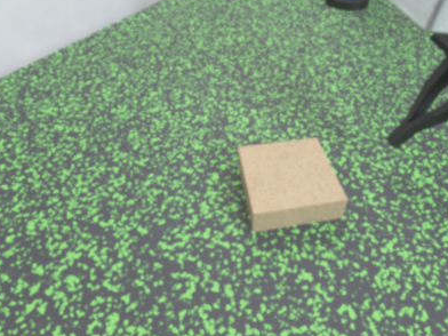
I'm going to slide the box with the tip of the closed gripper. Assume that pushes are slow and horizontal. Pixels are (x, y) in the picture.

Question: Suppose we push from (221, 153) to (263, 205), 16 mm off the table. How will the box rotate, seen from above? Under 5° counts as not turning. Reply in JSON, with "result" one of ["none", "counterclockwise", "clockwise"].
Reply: {"result": "counterclockwise"}
